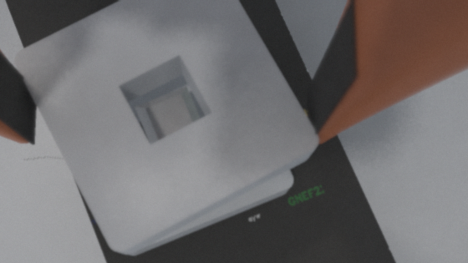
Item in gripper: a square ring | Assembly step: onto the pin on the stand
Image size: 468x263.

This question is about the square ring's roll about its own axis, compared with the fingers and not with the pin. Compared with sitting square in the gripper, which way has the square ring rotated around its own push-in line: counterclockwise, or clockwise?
It has rotated counterclockwise, by 28.5 degrees.

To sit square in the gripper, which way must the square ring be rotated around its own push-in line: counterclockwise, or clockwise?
It must be rotated clockwise, by 28.5 degrees.

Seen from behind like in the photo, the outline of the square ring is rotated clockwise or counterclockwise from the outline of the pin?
counterclockwise
